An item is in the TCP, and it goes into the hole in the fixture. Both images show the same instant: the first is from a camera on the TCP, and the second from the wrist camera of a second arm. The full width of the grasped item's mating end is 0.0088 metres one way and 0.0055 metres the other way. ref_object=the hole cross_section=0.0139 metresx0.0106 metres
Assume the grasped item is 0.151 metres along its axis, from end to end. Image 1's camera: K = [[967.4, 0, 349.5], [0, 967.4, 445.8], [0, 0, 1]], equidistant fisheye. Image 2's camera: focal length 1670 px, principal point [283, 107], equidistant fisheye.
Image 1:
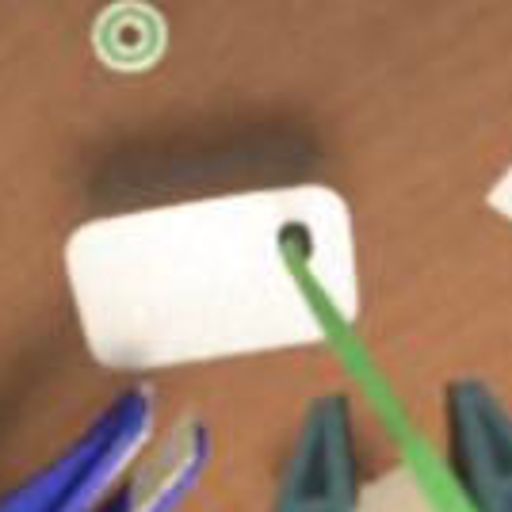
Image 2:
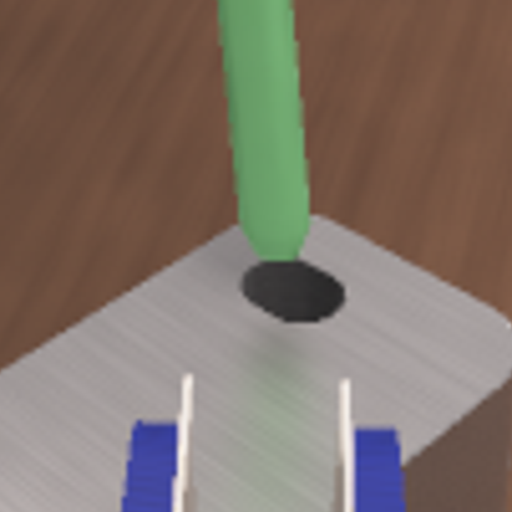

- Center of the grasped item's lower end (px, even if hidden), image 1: [288, 255]
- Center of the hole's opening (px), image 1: [295, 243]
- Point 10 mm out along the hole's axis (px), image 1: [298, 260]
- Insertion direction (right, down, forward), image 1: [-0.13, -0.59, 0.80]
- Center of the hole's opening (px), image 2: [293, 289]
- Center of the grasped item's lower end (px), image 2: [278, 254]
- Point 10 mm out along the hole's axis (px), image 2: [291, 224]
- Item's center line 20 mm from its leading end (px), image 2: [263, 98]
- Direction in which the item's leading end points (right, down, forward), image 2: [0.08, 0.93, 0.35]
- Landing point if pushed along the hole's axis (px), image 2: [279, 297]
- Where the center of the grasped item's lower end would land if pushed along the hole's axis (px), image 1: [286, 244]
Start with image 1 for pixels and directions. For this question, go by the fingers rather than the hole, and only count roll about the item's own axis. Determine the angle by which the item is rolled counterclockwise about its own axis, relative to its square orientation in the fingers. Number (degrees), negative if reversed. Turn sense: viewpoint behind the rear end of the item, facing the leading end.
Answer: 24
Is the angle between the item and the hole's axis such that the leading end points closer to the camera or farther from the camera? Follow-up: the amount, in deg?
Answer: 11° farther
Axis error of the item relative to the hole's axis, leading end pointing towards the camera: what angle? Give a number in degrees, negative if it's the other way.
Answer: -11
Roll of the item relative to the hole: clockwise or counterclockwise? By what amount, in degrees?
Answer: 23° counterclockwise
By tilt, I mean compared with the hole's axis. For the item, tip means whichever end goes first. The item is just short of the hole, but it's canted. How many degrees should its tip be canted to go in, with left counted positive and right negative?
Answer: -6°
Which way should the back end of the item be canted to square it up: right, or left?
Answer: It should be canted left.
